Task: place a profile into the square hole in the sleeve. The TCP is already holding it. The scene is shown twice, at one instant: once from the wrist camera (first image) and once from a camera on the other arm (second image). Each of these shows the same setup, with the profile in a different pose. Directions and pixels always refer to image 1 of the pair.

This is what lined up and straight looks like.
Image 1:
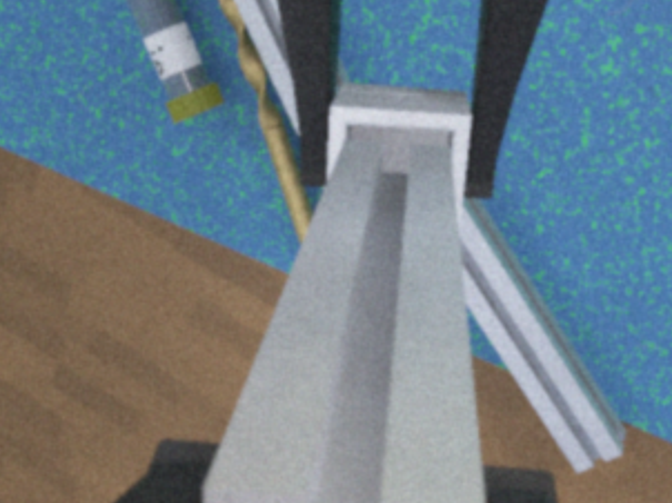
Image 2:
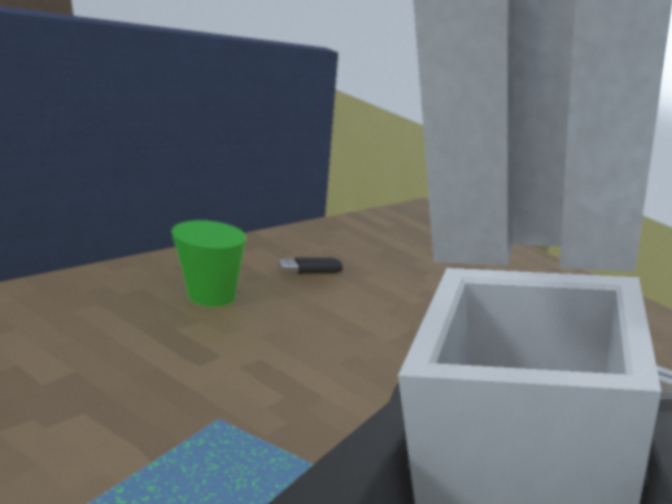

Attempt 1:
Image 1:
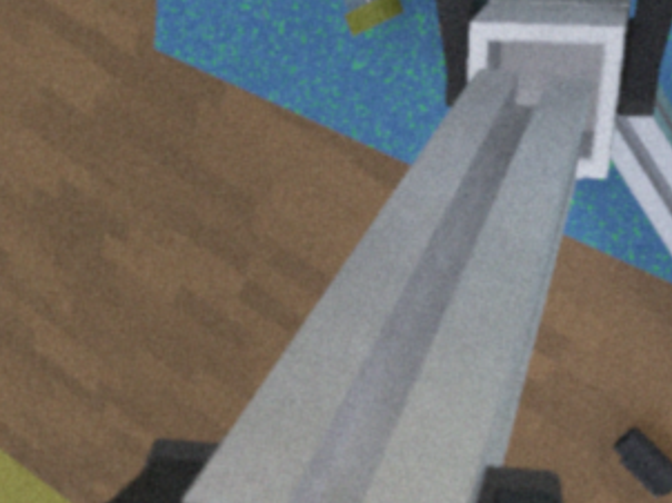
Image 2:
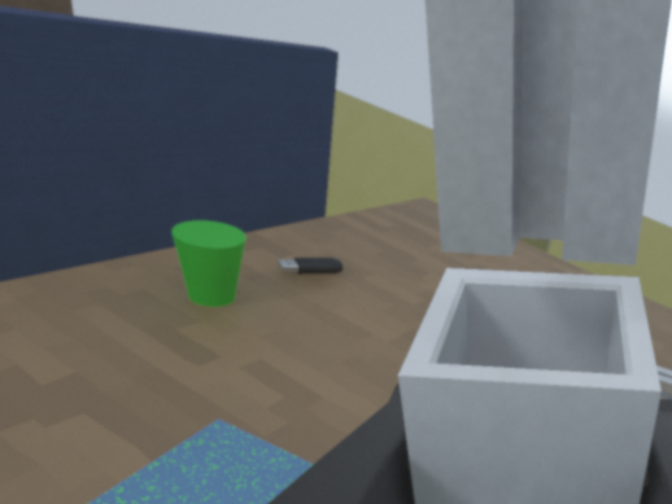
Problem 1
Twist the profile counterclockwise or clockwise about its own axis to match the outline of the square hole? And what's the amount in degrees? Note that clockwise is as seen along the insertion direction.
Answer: counterclockwise, 3°
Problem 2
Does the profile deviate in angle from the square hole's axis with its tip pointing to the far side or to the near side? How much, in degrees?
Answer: near side, 1°
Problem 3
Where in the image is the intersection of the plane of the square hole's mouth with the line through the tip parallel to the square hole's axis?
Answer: (534, 113)
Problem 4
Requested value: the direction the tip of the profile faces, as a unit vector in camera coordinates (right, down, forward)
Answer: [0.28, -0.53, 0.80]
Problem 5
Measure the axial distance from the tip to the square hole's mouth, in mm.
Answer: 11 mm

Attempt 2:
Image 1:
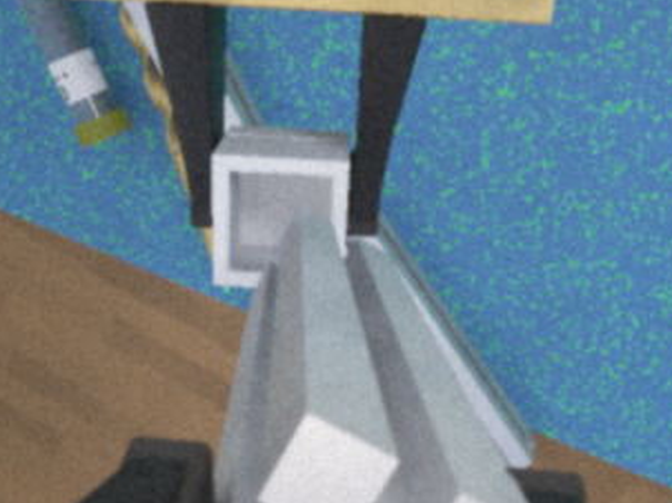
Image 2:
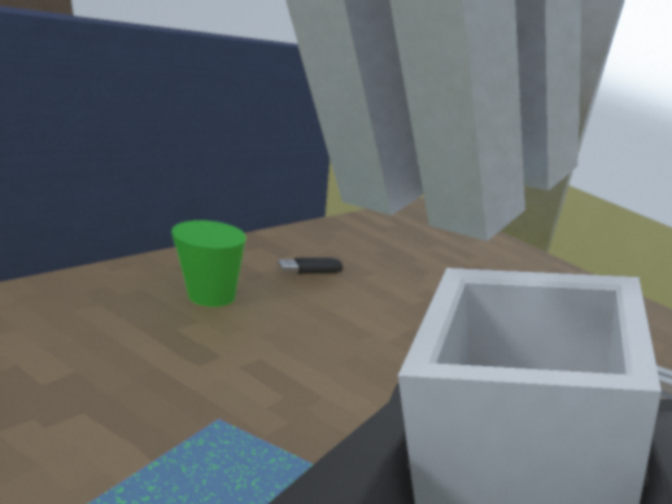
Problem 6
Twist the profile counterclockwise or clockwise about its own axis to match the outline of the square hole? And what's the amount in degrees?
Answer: counterclockwise, 27°
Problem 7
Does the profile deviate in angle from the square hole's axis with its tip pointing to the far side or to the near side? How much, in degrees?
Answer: far side, 9°
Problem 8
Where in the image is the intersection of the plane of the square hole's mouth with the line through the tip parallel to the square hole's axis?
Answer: (322, 251)
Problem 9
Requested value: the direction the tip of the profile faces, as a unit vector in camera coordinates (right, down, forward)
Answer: [-0.05, -0.31, 0.95]
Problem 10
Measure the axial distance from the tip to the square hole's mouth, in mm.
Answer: 15 mm
